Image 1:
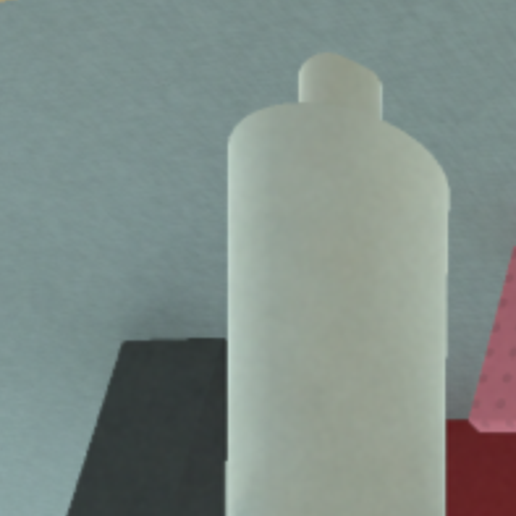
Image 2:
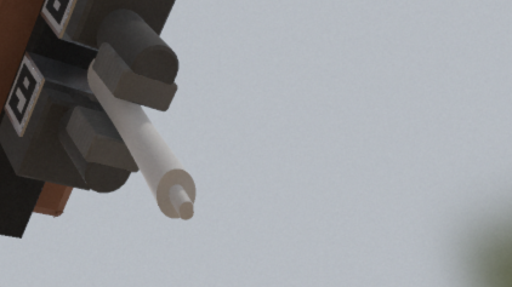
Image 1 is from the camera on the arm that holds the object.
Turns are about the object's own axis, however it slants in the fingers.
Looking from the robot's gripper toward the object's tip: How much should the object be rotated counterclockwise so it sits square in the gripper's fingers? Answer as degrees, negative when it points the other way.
31.8

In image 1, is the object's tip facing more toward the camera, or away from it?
away

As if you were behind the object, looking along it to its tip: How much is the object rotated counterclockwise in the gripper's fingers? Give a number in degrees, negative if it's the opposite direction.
-31.8

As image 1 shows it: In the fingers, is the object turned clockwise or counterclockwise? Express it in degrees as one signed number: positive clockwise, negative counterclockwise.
31.8

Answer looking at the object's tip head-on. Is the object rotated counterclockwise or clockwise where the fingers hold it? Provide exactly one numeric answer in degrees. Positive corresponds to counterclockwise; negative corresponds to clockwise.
31.8
